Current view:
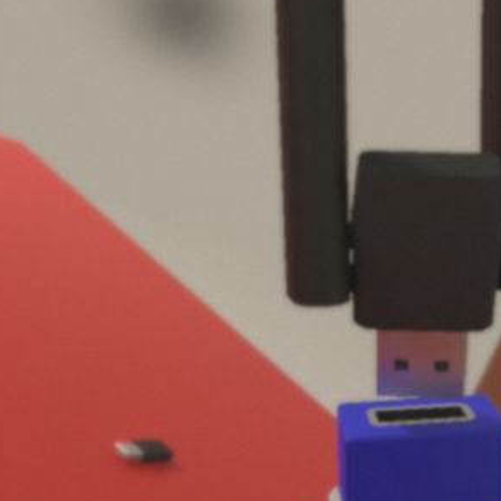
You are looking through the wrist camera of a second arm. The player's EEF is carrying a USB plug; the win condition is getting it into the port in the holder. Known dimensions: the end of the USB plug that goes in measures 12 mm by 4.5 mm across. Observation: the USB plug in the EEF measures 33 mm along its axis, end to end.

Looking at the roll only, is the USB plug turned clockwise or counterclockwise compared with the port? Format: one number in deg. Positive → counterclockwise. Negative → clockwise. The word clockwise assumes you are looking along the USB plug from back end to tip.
-10

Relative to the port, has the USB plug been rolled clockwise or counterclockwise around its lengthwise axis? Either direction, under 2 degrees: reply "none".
Clockwise

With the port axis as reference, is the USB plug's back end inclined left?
No

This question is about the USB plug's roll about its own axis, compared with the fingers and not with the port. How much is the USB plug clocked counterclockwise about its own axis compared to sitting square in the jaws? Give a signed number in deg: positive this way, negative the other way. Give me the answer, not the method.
-18

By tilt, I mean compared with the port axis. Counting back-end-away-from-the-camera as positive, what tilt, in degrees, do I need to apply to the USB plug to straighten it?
21 degrees

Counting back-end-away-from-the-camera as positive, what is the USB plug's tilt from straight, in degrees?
-21 degrees

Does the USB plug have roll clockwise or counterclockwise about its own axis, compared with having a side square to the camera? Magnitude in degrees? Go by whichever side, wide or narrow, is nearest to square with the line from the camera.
1 degree counterclockwise
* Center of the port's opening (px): (420, 414)
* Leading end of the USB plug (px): (420, 388)
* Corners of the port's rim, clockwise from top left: (374, 411), (460, 406), (467, 417), (378, 423)
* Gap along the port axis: 3.8 mm
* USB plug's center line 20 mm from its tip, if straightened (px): (419, 243)
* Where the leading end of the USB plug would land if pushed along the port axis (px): (420, 414)
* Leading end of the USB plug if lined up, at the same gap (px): (420, 388)
